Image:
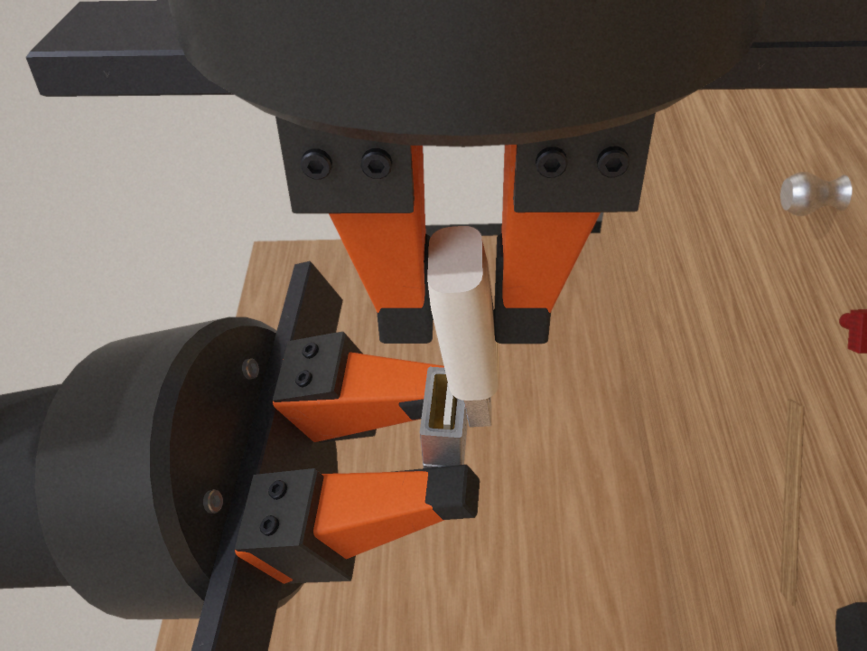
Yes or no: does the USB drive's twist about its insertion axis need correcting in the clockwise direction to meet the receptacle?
Yes

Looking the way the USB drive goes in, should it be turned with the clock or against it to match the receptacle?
With it

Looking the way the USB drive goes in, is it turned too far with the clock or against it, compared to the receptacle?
Against it

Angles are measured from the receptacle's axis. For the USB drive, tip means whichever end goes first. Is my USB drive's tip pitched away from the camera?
No.

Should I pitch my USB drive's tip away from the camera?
Yes.

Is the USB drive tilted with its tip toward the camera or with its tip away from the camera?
It's tilted 1.6° with its tip toward the camera.

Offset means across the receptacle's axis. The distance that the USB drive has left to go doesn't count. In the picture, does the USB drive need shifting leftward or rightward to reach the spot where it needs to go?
It needs shifting leftward.

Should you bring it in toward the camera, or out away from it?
Out away from it

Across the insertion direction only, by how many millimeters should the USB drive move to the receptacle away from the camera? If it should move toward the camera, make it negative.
+1 mm

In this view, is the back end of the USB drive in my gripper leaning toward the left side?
Yes
